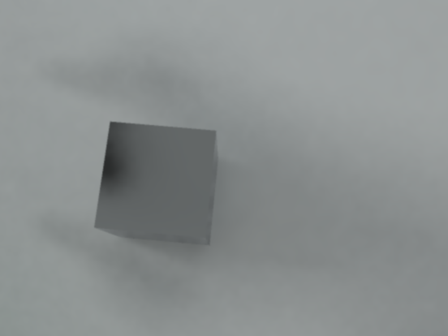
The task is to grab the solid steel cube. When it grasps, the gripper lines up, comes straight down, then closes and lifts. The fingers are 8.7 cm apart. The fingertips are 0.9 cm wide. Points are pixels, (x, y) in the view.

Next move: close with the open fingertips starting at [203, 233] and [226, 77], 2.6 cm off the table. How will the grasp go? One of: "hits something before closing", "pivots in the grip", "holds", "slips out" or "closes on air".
hits something before closing
